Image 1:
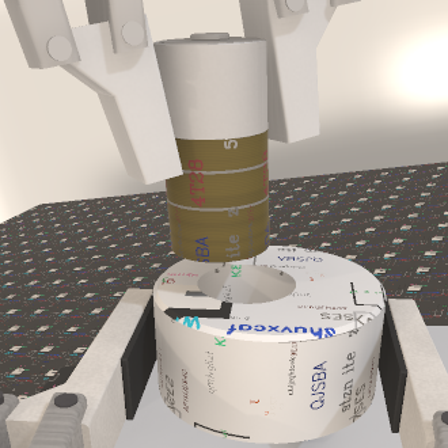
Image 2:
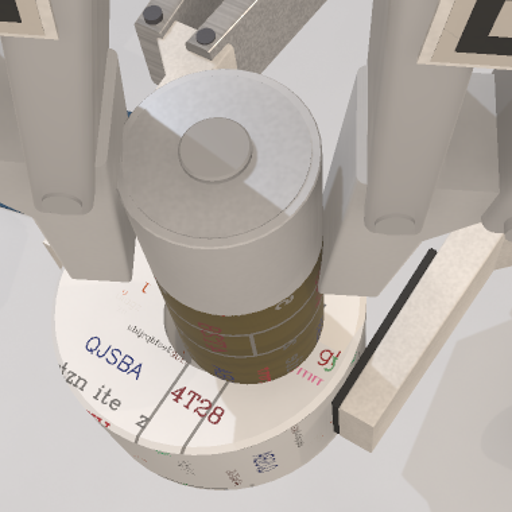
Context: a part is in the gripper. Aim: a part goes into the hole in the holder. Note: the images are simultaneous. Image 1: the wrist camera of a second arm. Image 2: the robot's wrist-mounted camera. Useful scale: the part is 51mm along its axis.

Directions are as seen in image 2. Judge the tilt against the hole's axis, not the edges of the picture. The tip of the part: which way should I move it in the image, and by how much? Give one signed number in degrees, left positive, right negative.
-2°

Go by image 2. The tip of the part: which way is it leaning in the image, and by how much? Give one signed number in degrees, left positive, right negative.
2°

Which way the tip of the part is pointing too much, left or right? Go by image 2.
It points too much to the left.

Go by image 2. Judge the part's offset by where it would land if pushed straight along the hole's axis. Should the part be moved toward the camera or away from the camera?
away from the camera

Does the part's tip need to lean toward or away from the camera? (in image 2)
It needs to lean toward the camera.

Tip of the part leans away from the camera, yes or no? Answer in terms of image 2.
Yes

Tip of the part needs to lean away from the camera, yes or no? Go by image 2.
No

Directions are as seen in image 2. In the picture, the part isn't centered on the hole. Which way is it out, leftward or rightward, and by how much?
Rightward, 3.1 mm
